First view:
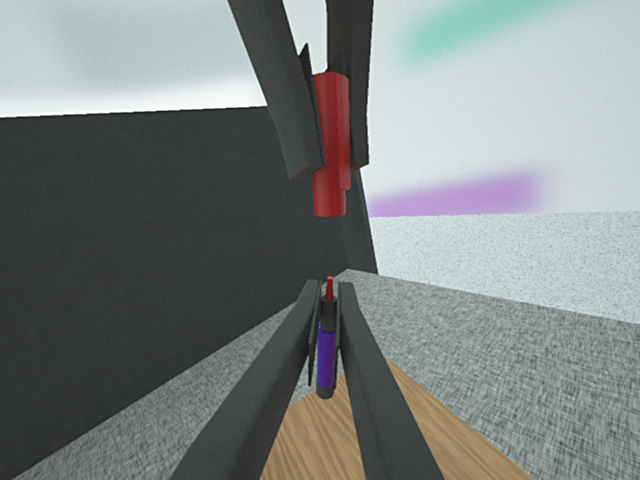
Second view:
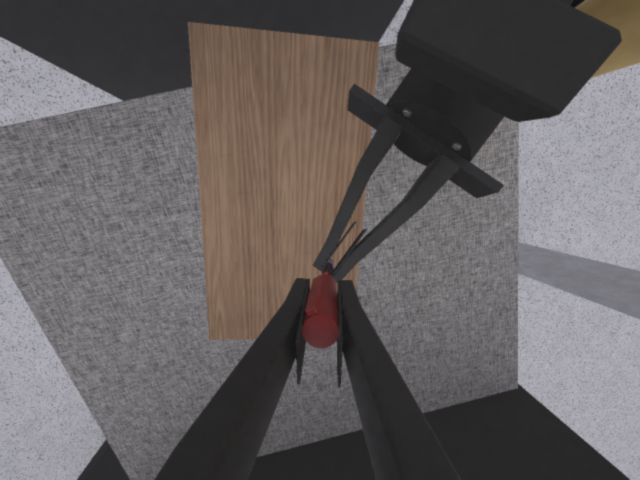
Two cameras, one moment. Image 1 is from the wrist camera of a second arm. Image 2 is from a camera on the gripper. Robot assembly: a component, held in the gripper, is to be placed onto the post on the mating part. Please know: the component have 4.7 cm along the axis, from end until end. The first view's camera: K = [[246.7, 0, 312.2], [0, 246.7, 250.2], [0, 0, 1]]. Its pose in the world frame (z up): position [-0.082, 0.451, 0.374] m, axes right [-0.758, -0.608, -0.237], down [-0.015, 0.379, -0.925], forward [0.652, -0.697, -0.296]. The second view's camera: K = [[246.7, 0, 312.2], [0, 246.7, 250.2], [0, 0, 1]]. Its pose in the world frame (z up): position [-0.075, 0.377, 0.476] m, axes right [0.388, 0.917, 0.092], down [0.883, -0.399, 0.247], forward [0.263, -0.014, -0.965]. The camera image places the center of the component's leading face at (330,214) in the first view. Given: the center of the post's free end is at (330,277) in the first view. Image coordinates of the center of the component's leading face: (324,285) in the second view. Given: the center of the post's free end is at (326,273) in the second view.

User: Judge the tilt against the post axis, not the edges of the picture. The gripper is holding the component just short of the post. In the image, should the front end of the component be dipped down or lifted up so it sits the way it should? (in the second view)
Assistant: down
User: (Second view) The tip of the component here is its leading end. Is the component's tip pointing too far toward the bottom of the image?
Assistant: No
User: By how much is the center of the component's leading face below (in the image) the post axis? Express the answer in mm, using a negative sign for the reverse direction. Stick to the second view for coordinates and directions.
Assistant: 2.4
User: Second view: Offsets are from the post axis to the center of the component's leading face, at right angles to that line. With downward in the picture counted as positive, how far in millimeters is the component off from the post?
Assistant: +2.4 mm
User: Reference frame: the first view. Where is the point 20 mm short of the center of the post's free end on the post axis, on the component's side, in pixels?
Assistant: (332,234)
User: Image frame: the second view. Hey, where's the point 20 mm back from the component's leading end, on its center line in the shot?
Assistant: (323,300)
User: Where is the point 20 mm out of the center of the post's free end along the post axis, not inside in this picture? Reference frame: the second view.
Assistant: (325,278)
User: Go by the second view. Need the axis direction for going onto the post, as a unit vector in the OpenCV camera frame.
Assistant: [0.08, -0.04, 1.00]
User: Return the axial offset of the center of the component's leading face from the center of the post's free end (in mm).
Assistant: 27.6
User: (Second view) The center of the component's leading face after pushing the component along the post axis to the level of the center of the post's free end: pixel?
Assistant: (325,277)
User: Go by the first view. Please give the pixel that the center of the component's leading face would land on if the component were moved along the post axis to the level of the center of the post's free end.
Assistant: (327,275)
